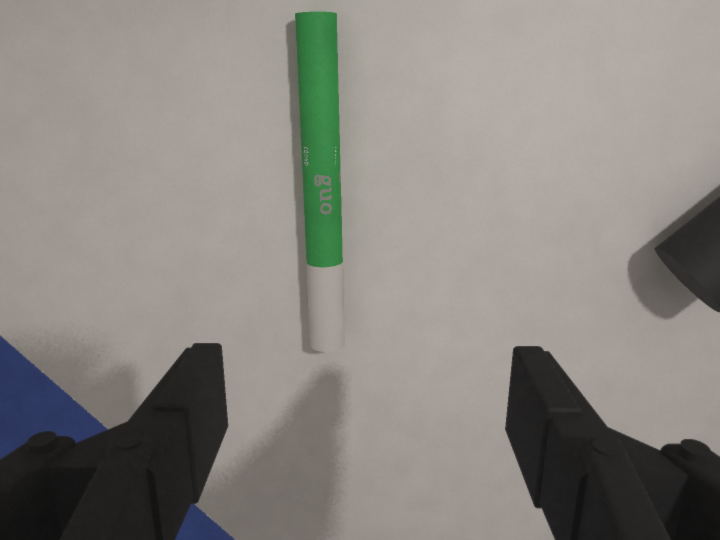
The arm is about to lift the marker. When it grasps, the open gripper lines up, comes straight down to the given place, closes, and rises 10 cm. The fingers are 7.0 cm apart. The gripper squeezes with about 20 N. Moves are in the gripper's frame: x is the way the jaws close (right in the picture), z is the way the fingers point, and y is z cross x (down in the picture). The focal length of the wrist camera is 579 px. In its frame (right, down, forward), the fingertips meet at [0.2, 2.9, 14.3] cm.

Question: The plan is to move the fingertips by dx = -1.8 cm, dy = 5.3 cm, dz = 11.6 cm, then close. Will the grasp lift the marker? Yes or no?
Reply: Yes

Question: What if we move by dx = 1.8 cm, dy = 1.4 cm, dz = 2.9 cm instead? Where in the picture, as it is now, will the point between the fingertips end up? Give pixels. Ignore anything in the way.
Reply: [427, 378]

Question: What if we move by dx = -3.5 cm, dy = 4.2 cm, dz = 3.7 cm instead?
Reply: [259, 439]

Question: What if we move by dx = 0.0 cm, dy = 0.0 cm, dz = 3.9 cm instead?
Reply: [368, 322]

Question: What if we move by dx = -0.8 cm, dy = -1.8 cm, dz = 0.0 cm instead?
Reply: [332, 322]

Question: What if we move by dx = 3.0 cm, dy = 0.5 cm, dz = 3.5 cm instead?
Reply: [463, 343]

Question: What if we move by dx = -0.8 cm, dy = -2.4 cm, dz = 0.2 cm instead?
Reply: [333, 293]

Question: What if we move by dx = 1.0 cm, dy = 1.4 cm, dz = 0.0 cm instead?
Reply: [403, 437]
